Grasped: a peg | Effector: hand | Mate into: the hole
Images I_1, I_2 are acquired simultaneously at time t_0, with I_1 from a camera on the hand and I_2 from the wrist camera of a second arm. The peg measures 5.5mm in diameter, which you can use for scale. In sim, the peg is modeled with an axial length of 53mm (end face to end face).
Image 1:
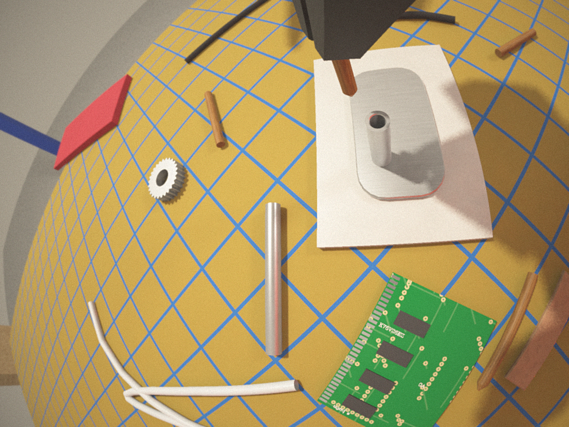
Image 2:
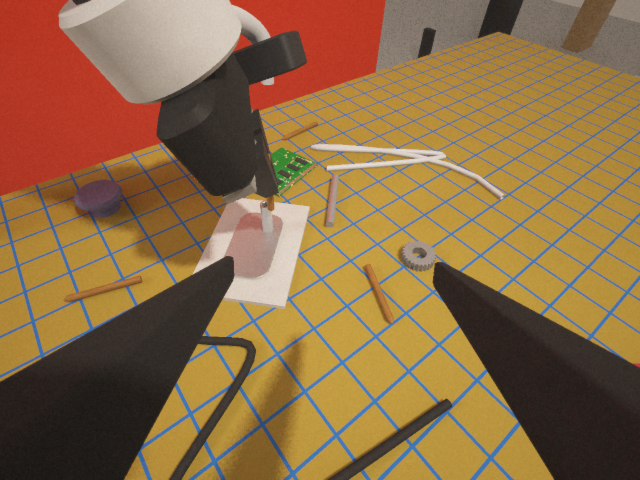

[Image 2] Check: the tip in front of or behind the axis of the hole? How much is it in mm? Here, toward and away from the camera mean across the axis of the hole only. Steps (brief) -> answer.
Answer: Image 2: tip at (271, 211), hole at (265, 204)
Image 1: tip at (351, 95), hole at (377, 121)
Let g be the gap along the axis, d the offset away from image 2's camera, and s the offset to the right in image 2
s ≈ 4.2 mm
In image 2 it looks -5.8 mm out along the axis: 0.75 g + 0.67 d - 0.01 s = -5.8
In image 1 it looks 10.1 mm out along the axis: 0.55 g - 0.78 d - 0.28 s = 10.1
Solving: g = 3.2 mm, d = -12.2 mm
Answer: In front, 12.2 mm

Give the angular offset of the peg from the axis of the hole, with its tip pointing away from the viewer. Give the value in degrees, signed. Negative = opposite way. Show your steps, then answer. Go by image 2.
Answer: If it were straight, the peg would be seen about 47° from end-on
It's seen about 44° from end-on
Its rear end leans 47 - 44 = 3° toward the viewer, so its tip points away from the viewer
Answer: +3

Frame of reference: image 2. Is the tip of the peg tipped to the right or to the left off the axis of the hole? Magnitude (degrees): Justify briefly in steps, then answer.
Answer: Tip at (271, 211)
10 mm back along its center line: (270, 202)
If it were straight, that would be at (270, 201)
The difference has a component of 0.0 px to the right
At about 1.33 px/mm, that's 0.0 / 1.33 = 0.0 mm
Its rear end leans asin(0.0 / 10) = 0° that way
Answer: 0°
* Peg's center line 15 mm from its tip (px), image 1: (342, 65)
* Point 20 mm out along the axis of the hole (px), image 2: (263, 184)
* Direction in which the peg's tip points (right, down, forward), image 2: [-0.03, 0.64, 0.77]
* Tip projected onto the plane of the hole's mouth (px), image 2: (271, 214)
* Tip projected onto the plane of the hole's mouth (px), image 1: (352, 100)
